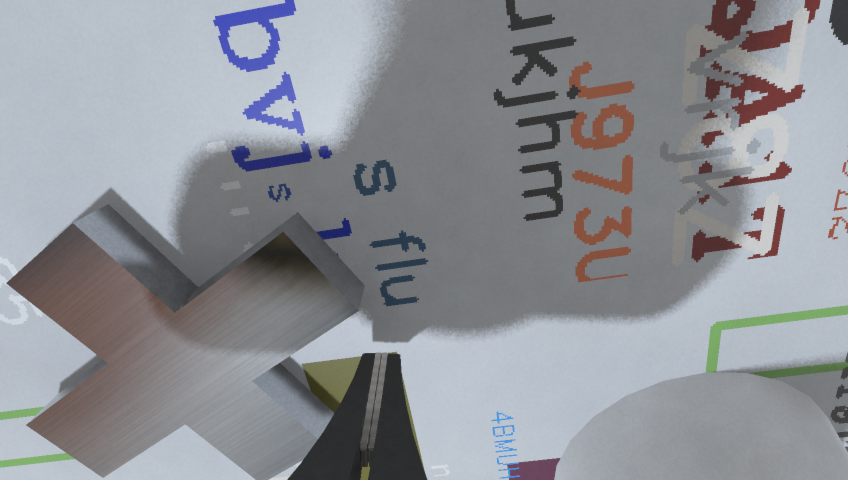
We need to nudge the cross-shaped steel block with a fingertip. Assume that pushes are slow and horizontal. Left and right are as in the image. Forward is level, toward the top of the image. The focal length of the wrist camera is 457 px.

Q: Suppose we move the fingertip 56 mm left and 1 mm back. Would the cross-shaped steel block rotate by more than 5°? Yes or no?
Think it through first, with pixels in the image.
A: The push goes from (382, 360) to (161, 360).
In the image, it goes mostly left.
The center of mass is at (191, 356). Projected to the push's height, it's at (189, 360).
The push's line passes through the center of mass.
Pushing left, through the center of mass, slides it with almost no turn.
Answer: No
